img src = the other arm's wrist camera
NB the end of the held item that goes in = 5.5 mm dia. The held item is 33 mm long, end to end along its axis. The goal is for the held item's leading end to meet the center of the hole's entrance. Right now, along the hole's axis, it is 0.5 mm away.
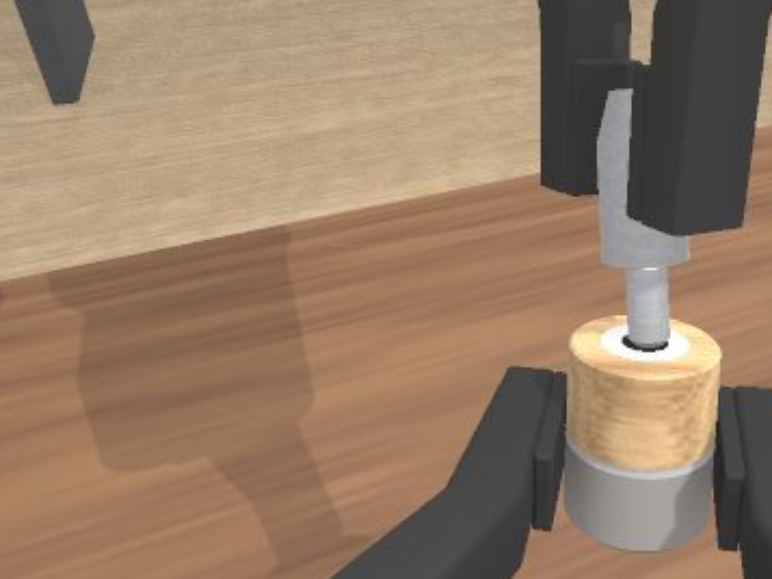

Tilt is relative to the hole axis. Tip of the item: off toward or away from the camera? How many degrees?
Toward, 7°
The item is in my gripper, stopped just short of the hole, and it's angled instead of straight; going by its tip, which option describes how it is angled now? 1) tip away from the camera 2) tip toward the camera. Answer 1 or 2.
2
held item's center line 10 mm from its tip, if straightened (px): (653, 269)
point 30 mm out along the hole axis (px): (657, 118)
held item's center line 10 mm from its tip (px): (645, 267)
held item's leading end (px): (649, 343)
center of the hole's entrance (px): (644, 342)
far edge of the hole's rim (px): (645, 333)
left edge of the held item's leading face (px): (634, 343)
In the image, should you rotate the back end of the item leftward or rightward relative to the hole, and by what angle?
Rightward, 6°
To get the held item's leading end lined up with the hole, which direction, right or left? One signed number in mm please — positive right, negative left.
-0.6
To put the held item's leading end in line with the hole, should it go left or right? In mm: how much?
0.6 mm left
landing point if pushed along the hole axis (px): (649, 346)
